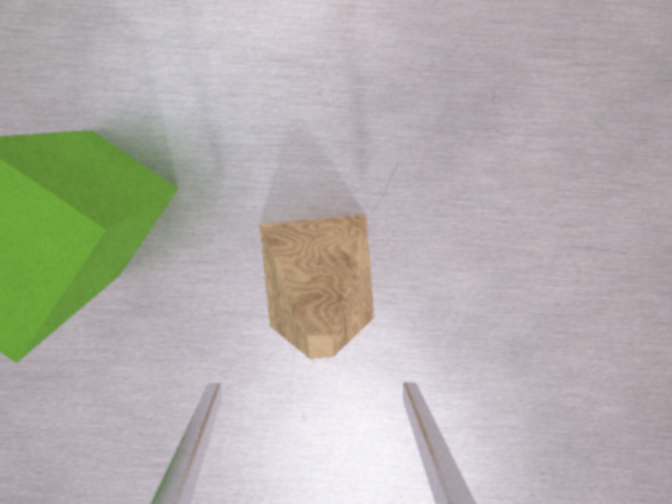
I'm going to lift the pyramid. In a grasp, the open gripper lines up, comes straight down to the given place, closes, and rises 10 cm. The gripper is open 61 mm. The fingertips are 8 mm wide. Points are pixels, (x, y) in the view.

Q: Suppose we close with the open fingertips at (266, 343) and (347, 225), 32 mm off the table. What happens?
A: It slips out as the fingers close.
